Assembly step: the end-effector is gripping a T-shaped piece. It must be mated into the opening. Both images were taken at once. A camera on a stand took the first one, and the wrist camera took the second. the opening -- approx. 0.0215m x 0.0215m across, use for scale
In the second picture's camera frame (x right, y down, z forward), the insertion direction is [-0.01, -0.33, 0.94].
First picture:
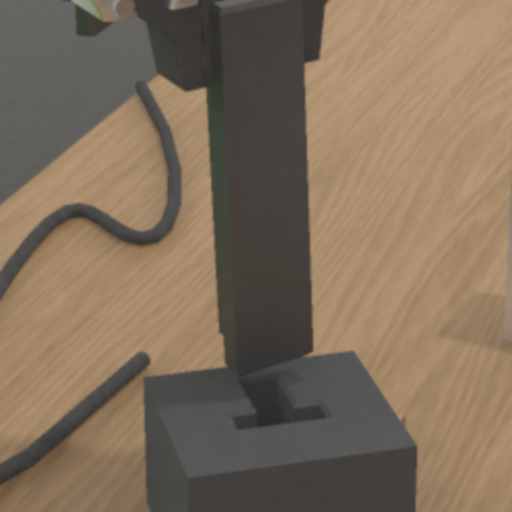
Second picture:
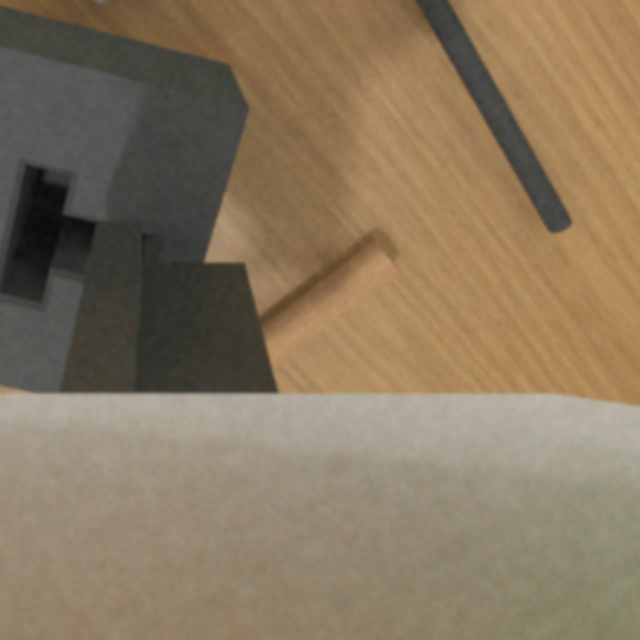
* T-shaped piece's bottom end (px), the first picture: (254, 349)
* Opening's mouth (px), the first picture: (271, 399)
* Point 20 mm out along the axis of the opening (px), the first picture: (270, 323)
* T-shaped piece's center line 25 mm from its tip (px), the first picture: (250, 257)
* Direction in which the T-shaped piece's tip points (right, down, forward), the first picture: [0.05, 0.92, 0.39]
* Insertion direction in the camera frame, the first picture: [0.01, 0.93, 0.36]
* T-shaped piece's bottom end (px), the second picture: (171, 285)
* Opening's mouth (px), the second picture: (80, 248)
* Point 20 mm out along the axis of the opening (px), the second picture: (68, 309)
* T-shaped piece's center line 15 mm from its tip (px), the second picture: (172, 331)
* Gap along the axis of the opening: 6 mm
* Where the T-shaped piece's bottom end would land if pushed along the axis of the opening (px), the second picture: (170, 268)
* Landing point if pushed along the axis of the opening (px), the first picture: (254, 372)
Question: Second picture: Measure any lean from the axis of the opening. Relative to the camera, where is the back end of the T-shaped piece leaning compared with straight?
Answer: Toward the camera
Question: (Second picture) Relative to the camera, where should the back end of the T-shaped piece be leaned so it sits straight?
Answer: Away from the camera
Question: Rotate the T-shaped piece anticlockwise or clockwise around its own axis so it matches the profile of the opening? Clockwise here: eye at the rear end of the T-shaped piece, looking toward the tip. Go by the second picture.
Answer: Clockwise
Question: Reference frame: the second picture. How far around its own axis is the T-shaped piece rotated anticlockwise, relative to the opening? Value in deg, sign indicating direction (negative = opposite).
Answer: 14
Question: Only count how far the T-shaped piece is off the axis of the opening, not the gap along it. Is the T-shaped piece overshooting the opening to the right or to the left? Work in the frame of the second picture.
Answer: right
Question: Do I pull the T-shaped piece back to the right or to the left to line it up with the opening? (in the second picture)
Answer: left
